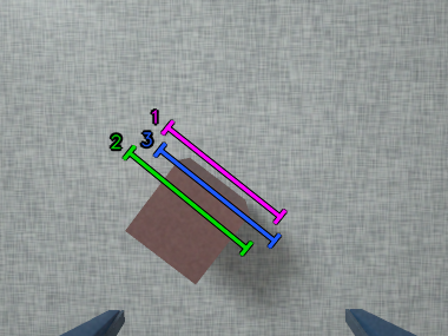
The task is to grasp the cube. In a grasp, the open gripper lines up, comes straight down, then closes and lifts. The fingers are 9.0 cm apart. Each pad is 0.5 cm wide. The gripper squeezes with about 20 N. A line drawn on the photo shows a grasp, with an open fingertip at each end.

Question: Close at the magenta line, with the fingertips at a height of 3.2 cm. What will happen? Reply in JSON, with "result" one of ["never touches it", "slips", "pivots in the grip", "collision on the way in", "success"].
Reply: {"result": "never touches it"}
